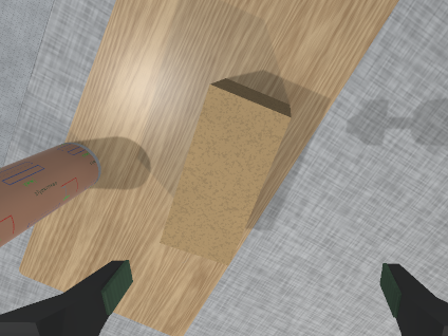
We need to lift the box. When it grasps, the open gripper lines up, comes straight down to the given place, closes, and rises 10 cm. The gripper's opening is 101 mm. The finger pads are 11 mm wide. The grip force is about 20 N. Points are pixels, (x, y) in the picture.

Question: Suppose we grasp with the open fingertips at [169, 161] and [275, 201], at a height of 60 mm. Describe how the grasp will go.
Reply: It's held firmly, and lifts cleanly.
